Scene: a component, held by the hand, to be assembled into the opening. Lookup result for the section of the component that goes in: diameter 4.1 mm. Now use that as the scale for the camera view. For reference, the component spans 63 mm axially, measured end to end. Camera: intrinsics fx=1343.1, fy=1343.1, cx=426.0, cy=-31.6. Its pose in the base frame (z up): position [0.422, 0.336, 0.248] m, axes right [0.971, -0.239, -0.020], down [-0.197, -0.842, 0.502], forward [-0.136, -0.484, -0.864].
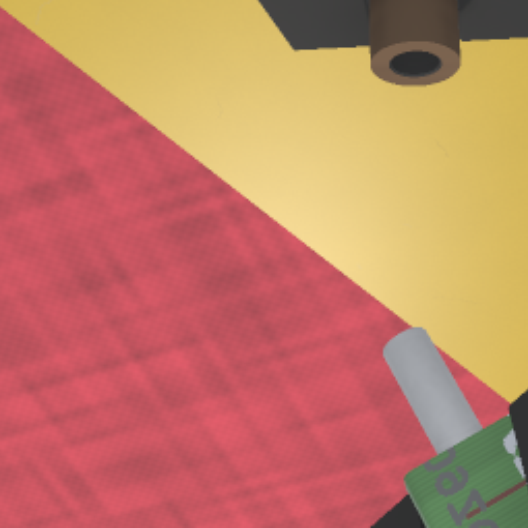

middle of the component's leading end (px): (403, 341)
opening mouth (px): (415, 64)
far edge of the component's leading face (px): (405, 351)
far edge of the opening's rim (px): (415, 76)
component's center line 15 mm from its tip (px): (496, 504)
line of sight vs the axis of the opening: 60.3°
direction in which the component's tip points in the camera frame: [-0.48, -0.66, 0.58]
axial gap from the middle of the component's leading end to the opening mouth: 27.4 mm
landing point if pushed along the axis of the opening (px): (397, 53)
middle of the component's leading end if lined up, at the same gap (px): (424, 349)
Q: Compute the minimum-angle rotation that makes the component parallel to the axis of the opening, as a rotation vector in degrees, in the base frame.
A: [1, -25, -12]
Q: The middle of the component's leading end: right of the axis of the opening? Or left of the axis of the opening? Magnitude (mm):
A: left, 1.7 mm
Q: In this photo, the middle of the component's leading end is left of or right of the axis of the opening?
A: left
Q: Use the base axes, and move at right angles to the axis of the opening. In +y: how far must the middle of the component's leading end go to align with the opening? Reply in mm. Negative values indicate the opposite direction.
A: -2.3
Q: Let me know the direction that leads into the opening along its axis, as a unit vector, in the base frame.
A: [0.06, 0.44, -0.90]
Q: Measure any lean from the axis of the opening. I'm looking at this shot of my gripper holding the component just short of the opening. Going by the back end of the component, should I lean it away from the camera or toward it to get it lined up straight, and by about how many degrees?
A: Away from the camera, 7.2°
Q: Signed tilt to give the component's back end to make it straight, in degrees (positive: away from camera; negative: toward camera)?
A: +7.2°
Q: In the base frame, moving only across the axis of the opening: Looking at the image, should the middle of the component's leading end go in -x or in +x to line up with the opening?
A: +x
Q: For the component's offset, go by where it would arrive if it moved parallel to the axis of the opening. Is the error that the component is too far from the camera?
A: No
